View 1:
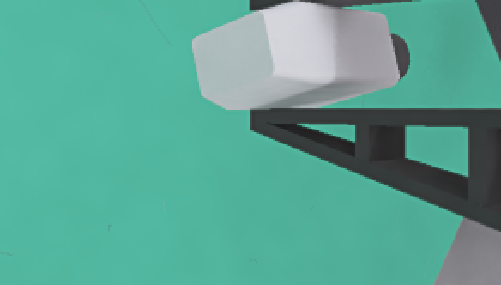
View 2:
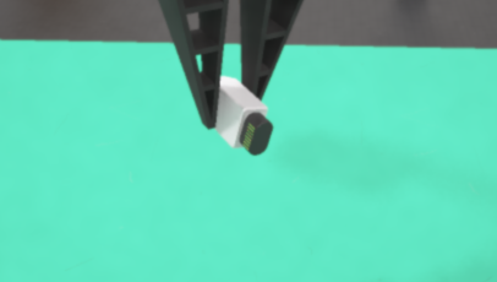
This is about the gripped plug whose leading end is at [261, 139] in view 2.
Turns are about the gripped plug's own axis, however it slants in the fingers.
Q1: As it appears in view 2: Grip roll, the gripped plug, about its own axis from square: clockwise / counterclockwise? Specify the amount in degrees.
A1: Clockwise, 14°
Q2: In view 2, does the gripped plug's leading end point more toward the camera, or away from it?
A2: Toward
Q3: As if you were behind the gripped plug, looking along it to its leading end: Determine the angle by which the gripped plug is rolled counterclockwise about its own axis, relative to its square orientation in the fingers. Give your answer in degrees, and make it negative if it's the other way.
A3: 14
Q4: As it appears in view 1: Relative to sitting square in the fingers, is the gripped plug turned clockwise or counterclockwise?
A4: Counterclockwise
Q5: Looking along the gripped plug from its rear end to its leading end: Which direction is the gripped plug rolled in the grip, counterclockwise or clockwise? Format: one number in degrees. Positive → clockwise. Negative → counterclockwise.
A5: -14
